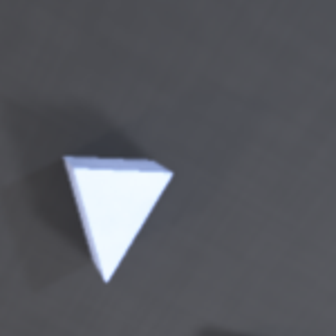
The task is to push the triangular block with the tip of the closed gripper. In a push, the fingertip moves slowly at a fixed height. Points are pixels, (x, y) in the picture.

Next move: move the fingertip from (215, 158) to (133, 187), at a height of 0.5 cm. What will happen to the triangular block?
It slides, and turns counterclockwise by about 20° (seen from above).
